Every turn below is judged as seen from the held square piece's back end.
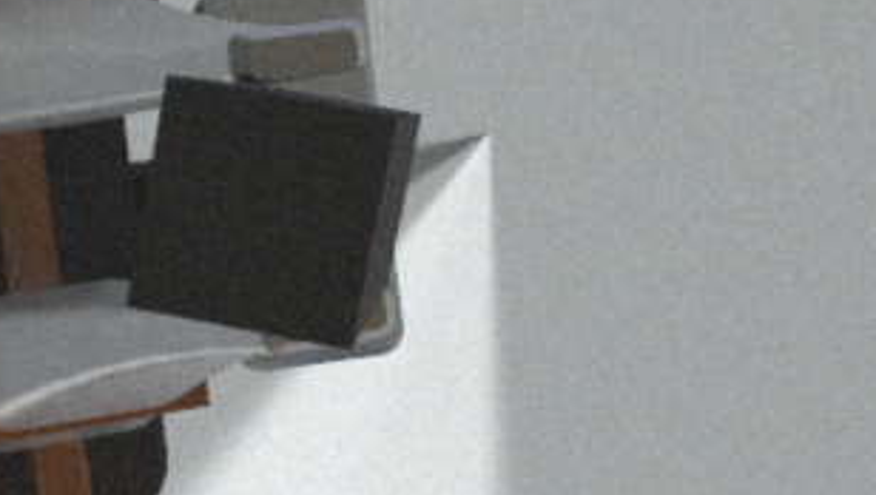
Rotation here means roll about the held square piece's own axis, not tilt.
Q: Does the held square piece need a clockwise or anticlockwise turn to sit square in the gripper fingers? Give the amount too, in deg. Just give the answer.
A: clockwise, 18°
